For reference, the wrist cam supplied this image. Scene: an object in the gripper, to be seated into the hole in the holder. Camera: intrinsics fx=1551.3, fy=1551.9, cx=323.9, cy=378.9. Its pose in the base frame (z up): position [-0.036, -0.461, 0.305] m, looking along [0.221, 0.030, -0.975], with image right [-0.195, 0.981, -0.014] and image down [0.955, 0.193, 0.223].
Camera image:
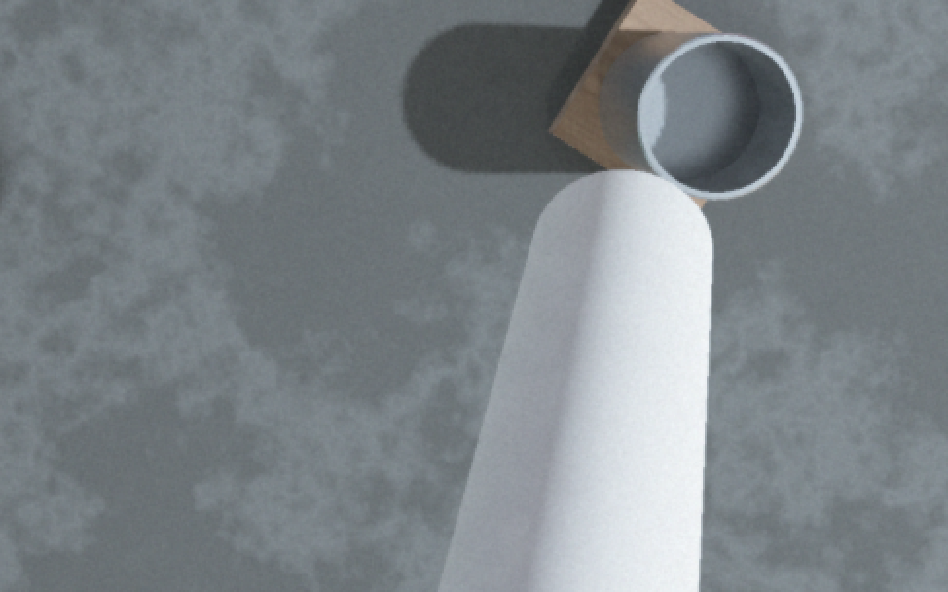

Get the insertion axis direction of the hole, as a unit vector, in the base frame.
[0.00, 0.00, -1.00]
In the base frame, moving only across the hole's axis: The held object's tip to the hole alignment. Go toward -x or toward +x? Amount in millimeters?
-x, 16.7 mm
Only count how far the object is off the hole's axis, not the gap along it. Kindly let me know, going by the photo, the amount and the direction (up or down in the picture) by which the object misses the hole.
Down, 11.3 mm
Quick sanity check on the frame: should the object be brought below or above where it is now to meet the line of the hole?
Above
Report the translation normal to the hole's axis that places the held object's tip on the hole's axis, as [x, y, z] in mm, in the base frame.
[-16.7, 25.9, 0.0]
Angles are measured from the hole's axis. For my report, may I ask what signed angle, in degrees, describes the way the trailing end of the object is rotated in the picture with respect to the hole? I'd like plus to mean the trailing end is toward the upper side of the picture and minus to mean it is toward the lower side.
-18°
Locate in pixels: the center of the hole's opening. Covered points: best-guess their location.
[720, 117]
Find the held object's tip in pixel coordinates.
[621, 252]
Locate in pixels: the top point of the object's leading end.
[623, 170]
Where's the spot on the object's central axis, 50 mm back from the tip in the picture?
[584, 492]
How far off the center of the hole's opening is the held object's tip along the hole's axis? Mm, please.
Unclear from nearly end-on: probably 62 to 89 mm. A side view would help.
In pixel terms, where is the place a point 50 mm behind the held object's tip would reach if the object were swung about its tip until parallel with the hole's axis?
[721, 335]
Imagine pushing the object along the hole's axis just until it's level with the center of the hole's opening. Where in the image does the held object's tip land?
[542, 186]
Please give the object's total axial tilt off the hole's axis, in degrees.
22°
